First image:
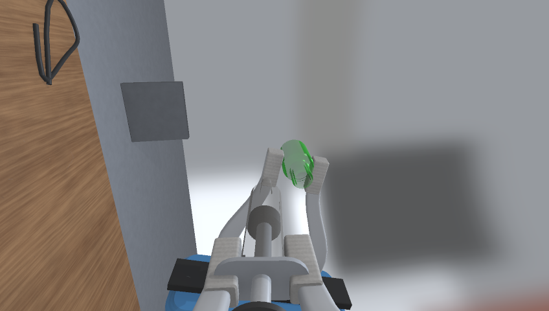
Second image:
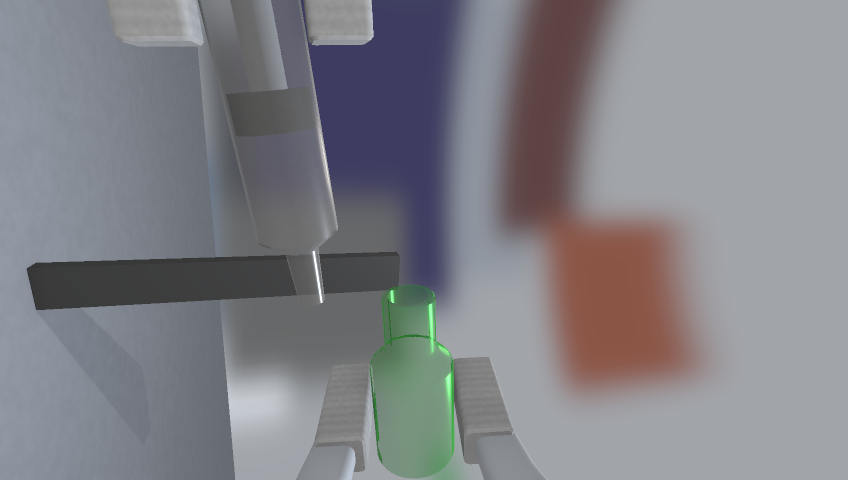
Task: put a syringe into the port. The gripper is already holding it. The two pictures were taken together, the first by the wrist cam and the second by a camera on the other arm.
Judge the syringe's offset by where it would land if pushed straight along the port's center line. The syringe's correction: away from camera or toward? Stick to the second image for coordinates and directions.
Away from the camera.
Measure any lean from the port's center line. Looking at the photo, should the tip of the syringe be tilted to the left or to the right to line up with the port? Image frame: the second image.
To the left.
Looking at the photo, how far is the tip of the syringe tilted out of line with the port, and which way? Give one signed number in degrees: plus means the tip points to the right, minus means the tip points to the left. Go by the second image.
3°
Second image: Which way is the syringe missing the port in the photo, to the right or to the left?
It's missing it to the left.
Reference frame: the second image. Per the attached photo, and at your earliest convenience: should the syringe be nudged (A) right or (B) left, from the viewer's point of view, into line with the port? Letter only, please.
A
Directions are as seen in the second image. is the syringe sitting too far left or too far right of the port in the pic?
too far left
